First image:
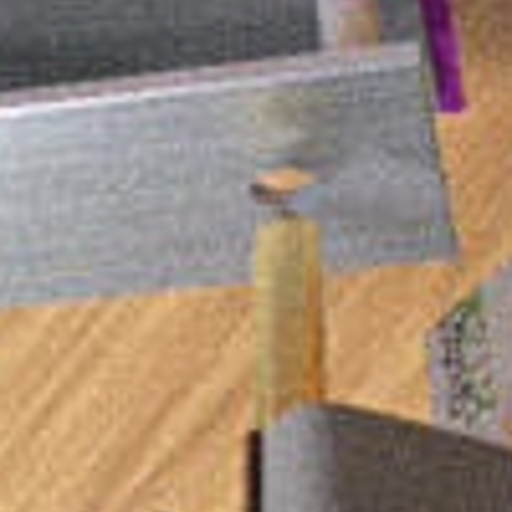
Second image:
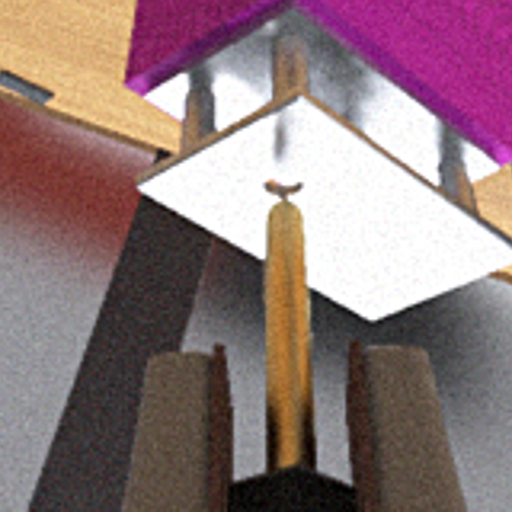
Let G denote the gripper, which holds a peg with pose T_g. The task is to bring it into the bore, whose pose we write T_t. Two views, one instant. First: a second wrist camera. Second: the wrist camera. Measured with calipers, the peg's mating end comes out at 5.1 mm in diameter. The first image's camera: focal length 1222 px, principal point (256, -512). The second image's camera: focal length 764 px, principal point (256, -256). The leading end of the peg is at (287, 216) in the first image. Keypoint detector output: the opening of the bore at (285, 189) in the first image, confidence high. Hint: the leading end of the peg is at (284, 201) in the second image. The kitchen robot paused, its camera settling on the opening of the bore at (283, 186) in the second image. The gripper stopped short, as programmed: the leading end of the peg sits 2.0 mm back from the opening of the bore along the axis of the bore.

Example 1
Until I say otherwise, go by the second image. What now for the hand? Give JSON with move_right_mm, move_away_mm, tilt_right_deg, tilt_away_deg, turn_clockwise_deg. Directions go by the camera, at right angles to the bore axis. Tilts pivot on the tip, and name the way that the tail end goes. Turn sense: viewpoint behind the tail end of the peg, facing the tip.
{"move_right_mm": -0.1, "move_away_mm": 0.1, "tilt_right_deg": 1, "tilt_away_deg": -1, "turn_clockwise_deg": 0}
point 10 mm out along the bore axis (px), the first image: (289, 327)
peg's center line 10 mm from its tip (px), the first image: (289, 357)
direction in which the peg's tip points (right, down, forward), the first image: [0.00, -0.49, 0.87]
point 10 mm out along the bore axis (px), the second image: (286, 272)
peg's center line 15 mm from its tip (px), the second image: (288, 343)
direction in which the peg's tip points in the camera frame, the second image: [0.01, -0.53, 0.85]
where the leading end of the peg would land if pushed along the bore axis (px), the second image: (284, 185)
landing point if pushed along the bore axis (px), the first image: (286, 190)
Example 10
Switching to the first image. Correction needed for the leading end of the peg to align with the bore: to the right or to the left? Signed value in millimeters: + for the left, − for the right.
0
